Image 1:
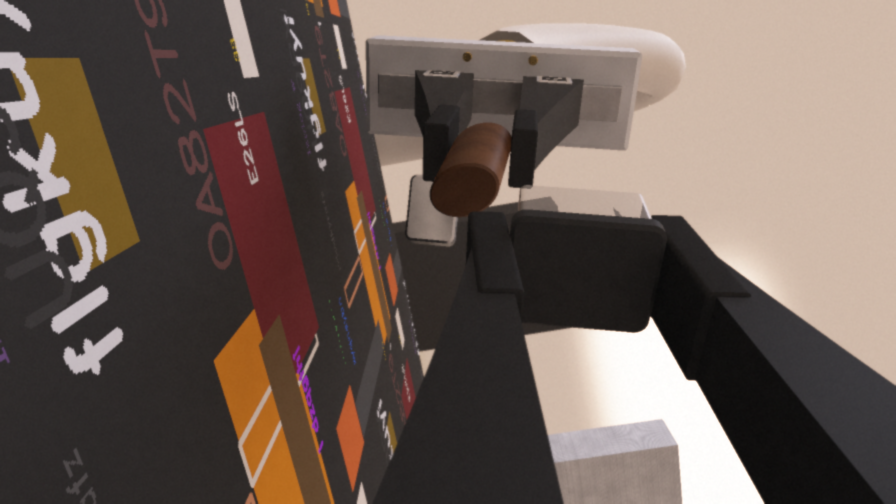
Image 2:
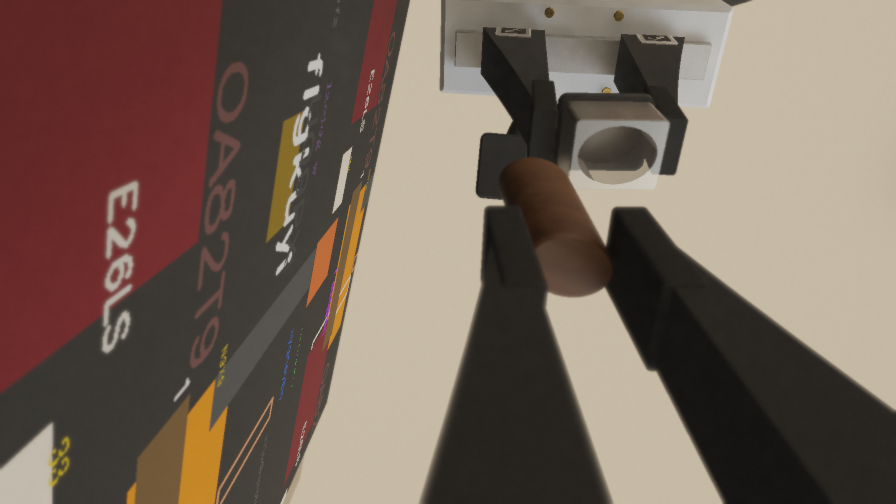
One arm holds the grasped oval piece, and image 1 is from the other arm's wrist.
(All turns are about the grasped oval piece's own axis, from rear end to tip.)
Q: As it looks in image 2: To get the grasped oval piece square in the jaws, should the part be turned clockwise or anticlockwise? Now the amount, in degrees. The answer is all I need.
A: Anticlockwise, 30°
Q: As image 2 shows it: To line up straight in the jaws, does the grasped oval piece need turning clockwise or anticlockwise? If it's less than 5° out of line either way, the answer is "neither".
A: Anticlockwise
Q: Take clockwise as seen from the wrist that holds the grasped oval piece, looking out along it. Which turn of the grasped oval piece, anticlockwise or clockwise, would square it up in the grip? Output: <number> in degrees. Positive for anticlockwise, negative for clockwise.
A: 30
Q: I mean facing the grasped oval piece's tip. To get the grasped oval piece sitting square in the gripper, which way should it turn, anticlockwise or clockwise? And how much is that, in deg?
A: Clockwise, 30°
